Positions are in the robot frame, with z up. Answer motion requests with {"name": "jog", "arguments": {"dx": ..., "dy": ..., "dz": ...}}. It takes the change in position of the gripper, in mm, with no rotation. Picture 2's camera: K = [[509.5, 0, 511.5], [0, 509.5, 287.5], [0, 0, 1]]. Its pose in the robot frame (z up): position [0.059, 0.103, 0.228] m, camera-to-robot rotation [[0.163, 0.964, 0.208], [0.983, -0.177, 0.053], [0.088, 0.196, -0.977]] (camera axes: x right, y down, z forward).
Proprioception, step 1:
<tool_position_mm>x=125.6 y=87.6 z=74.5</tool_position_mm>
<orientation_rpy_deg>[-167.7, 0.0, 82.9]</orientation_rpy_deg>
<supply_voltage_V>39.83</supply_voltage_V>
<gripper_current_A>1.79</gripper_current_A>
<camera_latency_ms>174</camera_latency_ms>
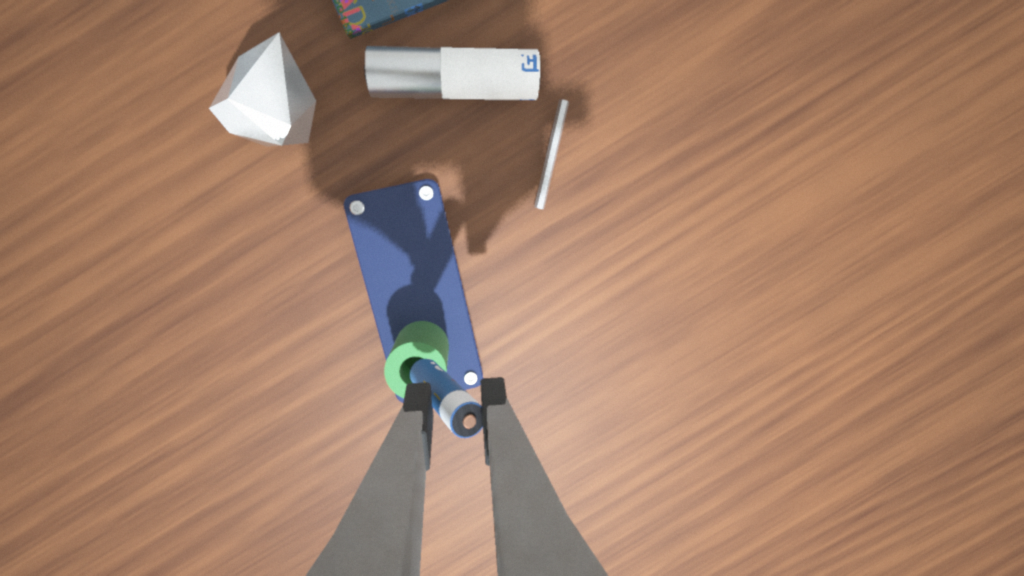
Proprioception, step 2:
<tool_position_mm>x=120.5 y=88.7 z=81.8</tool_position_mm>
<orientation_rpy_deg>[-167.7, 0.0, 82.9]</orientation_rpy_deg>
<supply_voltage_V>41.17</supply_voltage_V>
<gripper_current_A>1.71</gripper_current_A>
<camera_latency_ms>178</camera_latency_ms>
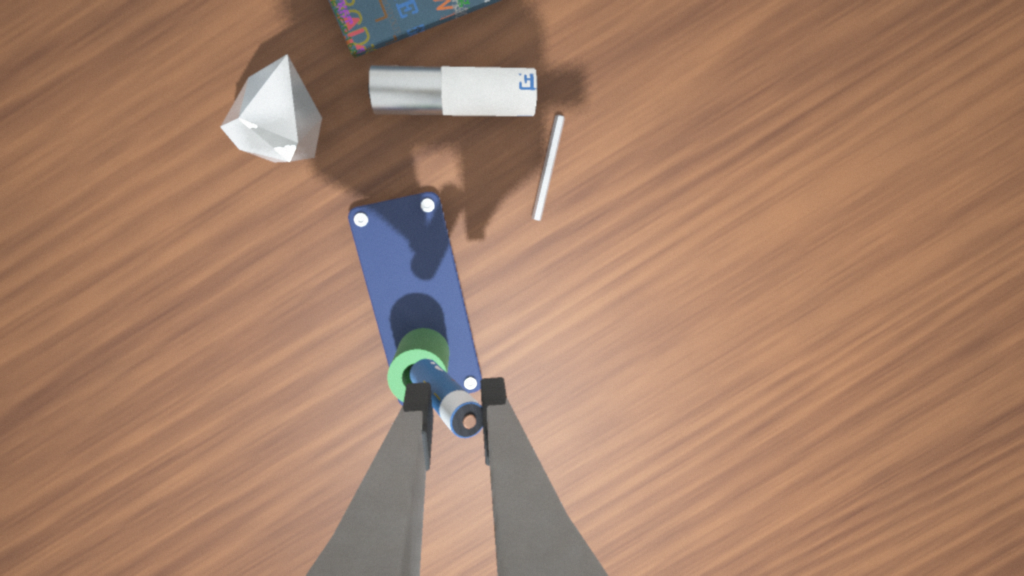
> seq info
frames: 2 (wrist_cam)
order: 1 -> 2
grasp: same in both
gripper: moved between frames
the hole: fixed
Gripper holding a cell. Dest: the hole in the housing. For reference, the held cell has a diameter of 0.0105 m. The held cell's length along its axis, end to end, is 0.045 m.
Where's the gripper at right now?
x=120.5 y=88.7 z=81.8

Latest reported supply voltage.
41.17 V

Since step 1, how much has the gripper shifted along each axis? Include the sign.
x=-5.1 y=1.1 z=7.3
